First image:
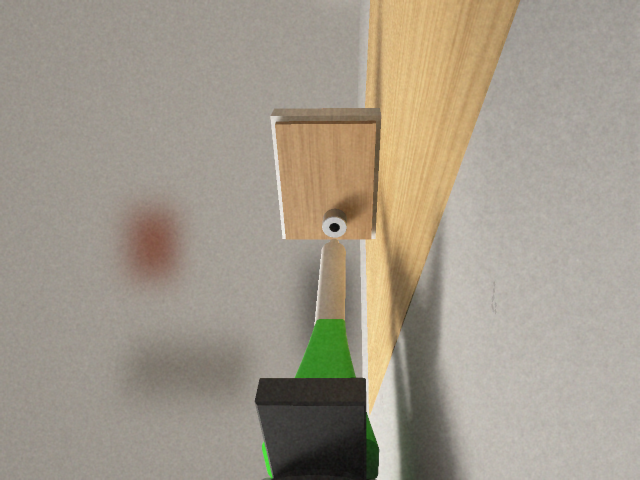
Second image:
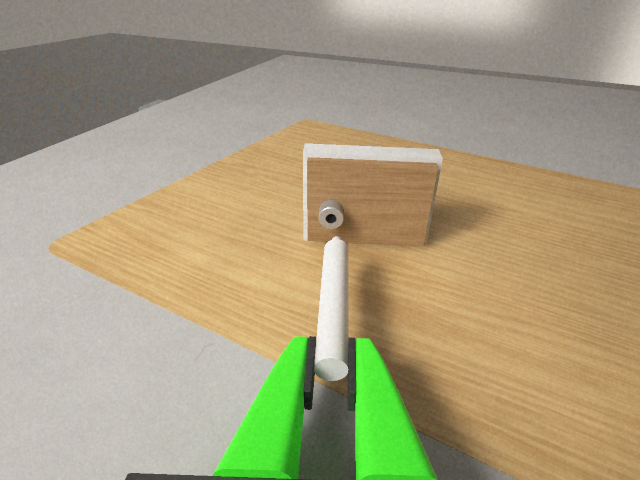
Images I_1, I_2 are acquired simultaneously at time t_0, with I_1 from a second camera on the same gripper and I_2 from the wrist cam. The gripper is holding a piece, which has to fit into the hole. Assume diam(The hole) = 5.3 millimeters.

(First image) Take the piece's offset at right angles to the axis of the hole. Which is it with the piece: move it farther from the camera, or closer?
Move it farther from the camera, 3.5 mm.
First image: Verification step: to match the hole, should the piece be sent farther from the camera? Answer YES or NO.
YES
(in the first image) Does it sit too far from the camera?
No.
